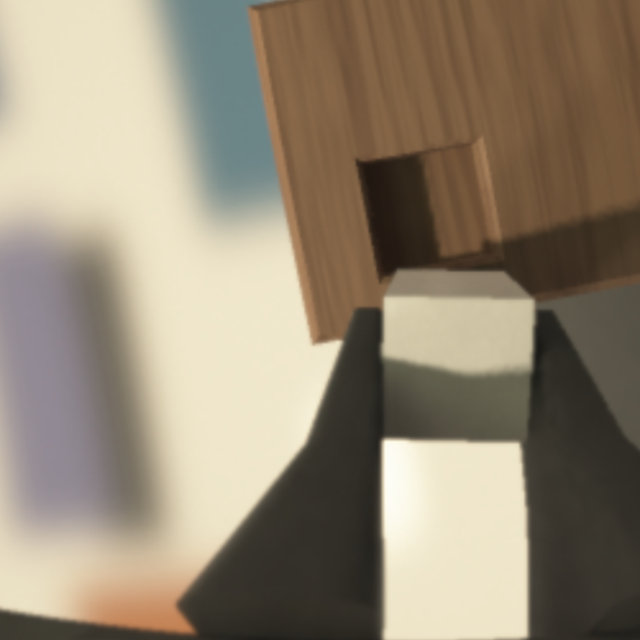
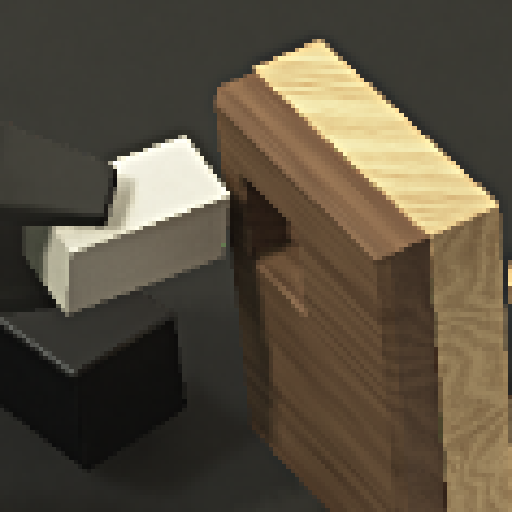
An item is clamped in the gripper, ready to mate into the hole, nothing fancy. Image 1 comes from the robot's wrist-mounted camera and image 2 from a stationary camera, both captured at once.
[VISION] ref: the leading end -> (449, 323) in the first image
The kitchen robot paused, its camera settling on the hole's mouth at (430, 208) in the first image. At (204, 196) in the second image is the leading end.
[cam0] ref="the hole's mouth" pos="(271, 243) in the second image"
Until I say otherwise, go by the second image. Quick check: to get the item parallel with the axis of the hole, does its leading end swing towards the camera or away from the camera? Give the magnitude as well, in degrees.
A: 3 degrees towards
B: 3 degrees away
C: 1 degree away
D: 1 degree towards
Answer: A
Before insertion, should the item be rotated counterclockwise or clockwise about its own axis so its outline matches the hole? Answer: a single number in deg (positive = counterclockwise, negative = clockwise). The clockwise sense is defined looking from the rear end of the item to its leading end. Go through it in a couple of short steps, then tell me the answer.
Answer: Across its leading end, its midline runs from (181, 167) to (226, 226)
Matched to the hole, that would run from (181, 173) to (227, 219)
So it's rolled about 11° clockwise
Answer: 11
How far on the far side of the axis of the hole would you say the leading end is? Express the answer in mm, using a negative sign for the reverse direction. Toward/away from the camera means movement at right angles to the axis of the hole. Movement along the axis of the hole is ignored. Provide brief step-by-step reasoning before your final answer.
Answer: Leading end at (204, 196), hole at (271, 243)
Gap along the axis ≈ 3.7 mm
Pushed straight in, it lands at (220, 189)
Its miss has a component of 25.1 px away from the camera
Scale that way ≈ 1.79 px/mm
Offset = 25.1 / 1.79 = 14.0 mm
Answer: 14.0
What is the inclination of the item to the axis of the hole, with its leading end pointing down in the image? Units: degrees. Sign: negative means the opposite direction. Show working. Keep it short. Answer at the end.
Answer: Leading end at (204, 196)
30 mm back along its center line: (68, 245)
If it were straight, that would be at (69, 254)
The difference has a component of 8.6 px up in the image
At about 5.19 px/mm, that's 8.6 / 5.19 = 1.7 mm
Its rear end leans asin(1.7 / 30) = 3° that way, so its leading end points down in the image
Answer: 3
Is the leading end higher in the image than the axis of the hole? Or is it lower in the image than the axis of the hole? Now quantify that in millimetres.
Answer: Higher, 13.6 mm
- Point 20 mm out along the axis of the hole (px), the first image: (441, 207)
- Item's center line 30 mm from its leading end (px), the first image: (455, 363)
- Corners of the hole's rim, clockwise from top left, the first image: (361, 161), (477, 140), (499, 256), (383, 277)
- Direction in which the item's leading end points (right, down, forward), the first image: [0.06, -0.17, 0.98]
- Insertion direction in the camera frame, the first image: [-0.01, -0.15, 0.99]
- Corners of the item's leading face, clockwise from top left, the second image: (185, 135), (230, 195), (223, 256), (178, 197)
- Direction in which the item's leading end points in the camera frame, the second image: [0.81, -0.31, 0.50]
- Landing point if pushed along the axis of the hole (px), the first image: (447, 320)
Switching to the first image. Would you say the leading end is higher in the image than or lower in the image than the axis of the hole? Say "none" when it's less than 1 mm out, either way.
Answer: Lower
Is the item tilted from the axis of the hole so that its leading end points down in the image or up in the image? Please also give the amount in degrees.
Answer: Up, 1 degree
